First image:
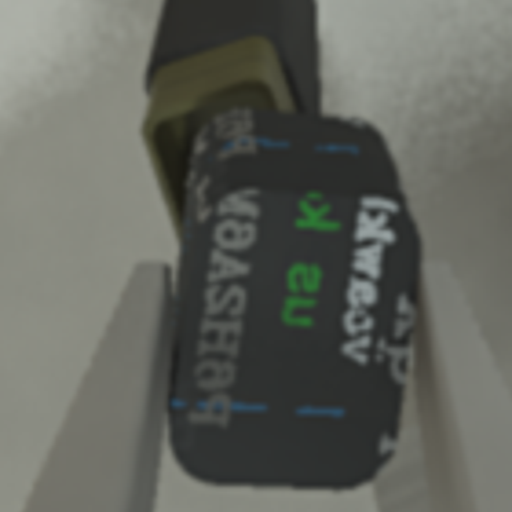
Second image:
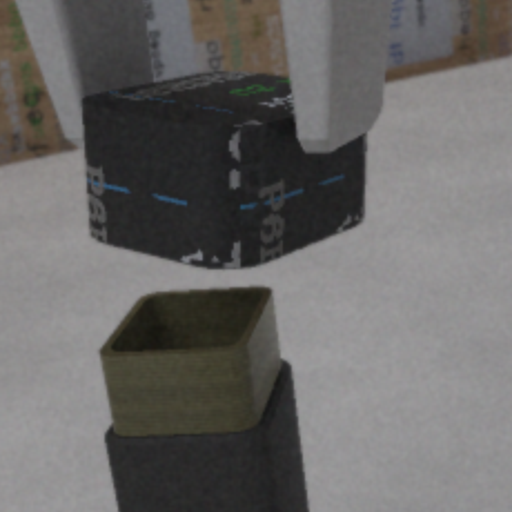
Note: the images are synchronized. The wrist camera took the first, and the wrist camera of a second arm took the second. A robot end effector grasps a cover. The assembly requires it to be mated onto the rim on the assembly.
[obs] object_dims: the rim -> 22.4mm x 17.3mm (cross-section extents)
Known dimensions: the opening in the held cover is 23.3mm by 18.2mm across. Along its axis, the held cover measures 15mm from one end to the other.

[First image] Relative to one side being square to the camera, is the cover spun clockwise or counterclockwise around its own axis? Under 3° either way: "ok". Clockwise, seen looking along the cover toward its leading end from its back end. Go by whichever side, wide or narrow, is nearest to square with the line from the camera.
Clockwise
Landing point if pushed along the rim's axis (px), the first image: (283, 170)
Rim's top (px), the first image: (229, 179)

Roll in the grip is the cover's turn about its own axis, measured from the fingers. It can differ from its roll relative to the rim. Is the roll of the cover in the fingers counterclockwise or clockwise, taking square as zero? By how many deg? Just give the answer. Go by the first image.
8° clockwise
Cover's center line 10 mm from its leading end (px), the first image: (292, 304)

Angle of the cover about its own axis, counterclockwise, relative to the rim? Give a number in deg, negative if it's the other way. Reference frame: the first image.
-27

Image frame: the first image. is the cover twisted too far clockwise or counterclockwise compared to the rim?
clockwise

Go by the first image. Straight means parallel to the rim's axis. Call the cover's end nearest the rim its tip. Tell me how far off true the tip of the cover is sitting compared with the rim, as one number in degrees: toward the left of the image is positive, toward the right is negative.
6°
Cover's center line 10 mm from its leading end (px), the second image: (229, 139)
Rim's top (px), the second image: (190, 319)
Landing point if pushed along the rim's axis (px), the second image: (243, 319)
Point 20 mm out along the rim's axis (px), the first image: (217, 309)

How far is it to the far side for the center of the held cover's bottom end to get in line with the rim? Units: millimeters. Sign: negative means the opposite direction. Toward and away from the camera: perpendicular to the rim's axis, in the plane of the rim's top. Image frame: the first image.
1.5

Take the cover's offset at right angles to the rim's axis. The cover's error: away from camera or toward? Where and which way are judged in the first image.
Toward the camera.
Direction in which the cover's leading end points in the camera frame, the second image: [-0.03, 0.91, 0.42]

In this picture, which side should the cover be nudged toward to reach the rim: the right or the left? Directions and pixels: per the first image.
It should be nudged toward the left.

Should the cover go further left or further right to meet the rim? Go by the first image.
left
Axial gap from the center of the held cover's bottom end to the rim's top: 11.3 mm

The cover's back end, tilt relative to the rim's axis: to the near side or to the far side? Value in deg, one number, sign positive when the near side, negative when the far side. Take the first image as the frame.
3

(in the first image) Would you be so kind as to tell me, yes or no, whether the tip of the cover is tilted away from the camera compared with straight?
Yes
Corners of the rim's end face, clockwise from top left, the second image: (143, 292), (275, 285), (244, 350), (93, 358)
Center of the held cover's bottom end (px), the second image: (231, 226)
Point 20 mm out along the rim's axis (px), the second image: (164, 153)
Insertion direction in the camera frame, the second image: [0.09, 0.91, 0.41]
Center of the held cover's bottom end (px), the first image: (282, 237)

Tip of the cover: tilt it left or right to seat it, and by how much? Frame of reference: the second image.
Right by 7°
